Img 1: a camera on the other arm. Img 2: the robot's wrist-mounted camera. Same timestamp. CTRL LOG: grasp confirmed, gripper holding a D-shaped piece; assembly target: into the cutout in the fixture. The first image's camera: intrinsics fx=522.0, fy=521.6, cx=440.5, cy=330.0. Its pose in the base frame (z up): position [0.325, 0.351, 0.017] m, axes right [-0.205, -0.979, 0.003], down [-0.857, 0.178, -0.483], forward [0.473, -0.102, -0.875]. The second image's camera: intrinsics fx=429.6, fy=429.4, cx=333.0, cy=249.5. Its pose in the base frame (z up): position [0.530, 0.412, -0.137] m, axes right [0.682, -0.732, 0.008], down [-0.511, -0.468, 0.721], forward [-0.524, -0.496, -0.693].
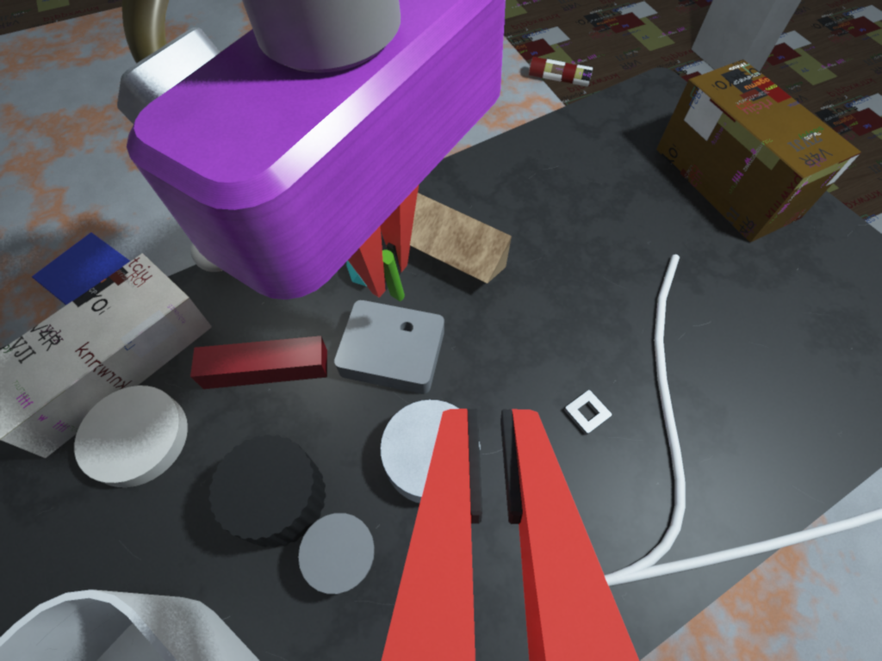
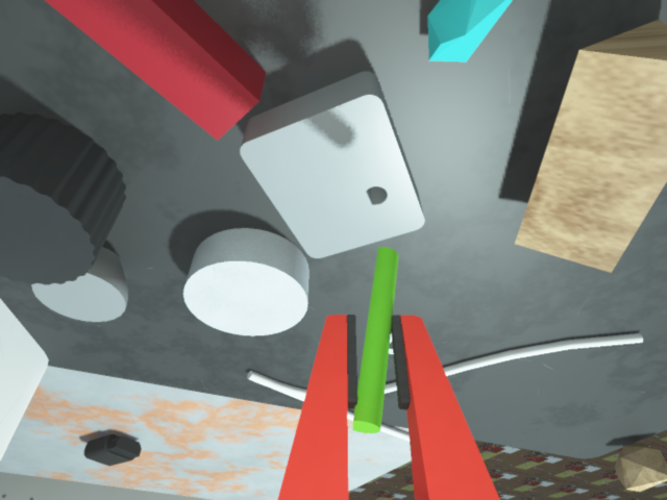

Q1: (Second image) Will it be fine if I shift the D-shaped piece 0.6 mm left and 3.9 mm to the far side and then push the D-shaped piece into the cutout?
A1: No. Tilt the D-shaped piece's back end 11 deg right and 3 deg to the near side, pivoting on its tip. Roll it 22 deg counterclockwise, as seen from its back end. Then make that move, and guide it straight in.

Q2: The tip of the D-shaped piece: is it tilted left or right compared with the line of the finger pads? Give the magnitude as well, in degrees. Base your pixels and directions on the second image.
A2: 9 deg right

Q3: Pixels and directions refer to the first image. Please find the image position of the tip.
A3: (397, 295)

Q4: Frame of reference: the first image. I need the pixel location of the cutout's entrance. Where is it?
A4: (406, 327)

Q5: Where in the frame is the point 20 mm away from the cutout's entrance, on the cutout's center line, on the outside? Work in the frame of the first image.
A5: (404, 309)

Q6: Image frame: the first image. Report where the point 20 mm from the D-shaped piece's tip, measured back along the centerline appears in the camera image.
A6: (392, 280)

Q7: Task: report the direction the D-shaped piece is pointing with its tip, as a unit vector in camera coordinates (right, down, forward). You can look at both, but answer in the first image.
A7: [0.04, 0.30, 0.95]

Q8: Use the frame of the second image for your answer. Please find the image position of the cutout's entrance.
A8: (375, 196)

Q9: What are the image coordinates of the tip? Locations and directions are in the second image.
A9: (385, 255)

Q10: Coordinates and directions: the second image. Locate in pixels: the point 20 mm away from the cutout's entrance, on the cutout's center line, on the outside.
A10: (380, 238)

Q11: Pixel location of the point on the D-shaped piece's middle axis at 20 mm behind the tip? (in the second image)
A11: (376, 318)

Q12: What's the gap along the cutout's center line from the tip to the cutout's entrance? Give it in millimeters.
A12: 30.9 mm

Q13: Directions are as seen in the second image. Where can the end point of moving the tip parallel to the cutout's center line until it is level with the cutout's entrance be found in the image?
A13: (376, 186)

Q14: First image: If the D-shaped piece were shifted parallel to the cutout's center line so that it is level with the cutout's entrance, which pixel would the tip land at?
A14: (401, 324)
